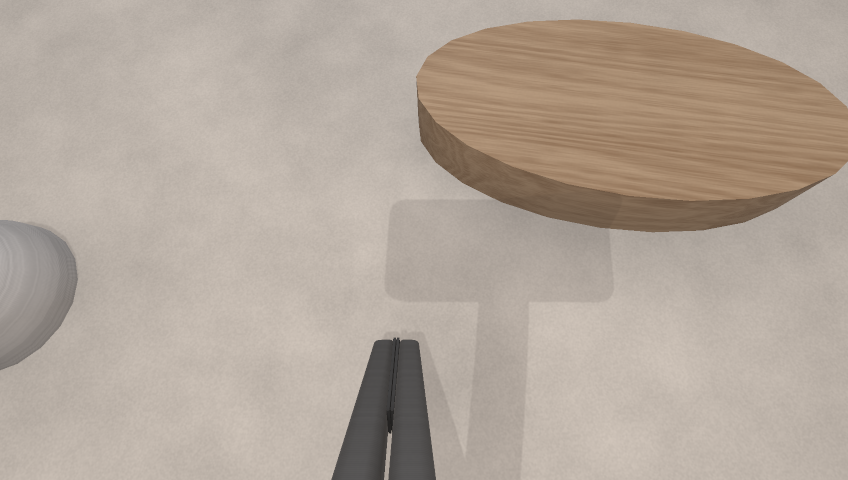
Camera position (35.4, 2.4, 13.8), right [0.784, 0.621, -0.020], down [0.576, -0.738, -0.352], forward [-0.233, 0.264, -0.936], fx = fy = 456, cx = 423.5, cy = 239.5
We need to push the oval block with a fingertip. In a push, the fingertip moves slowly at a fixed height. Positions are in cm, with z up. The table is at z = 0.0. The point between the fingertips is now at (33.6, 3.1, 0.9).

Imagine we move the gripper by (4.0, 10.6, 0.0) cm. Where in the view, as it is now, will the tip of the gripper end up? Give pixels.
(702, 162)

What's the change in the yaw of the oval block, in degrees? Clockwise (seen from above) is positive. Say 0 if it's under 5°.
-23

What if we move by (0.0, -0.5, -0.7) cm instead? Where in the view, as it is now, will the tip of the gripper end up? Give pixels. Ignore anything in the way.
(387, 366)

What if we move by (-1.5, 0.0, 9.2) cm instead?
(208, 130)
